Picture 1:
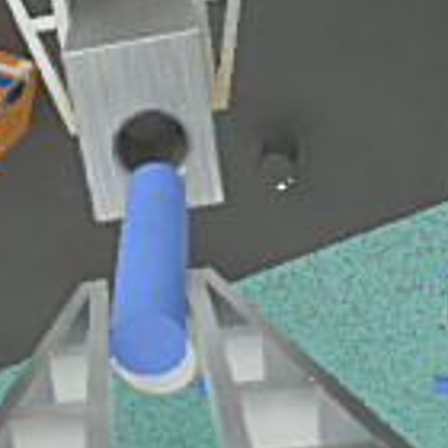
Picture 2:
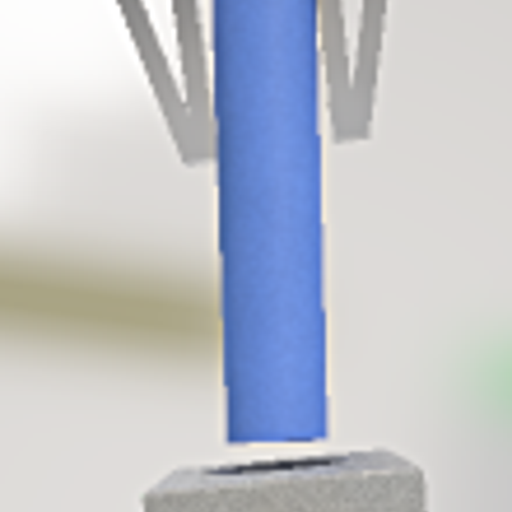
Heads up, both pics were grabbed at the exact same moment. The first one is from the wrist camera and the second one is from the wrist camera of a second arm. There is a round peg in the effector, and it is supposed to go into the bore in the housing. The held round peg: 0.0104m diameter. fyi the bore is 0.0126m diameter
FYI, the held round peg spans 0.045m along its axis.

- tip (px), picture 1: (156, 190)
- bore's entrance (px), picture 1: (152, 148)
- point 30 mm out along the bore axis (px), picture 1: (157, 221)
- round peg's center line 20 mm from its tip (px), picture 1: (153, 247)
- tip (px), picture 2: (277, 441)
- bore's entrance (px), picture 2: (273, 466)
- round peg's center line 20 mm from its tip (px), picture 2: (271, 243)
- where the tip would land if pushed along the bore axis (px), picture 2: (279, 461)
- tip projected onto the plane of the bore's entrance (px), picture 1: (156, 185)

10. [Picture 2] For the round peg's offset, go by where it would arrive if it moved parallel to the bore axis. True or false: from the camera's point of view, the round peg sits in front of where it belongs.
False

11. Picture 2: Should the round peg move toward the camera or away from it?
toward

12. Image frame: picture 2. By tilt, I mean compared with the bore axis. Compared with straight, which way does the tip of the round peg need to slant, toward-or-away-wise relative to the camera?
Away from the camera

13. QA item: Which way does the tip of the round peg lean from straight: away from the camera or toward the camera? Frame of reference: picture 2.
The tip leans 2.9° toward the camera.

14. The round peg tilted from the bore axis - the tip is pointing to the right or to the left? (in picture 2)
left

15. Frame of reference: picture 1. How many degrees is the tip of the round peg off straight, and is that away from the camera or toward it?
3.3°, toward the camera
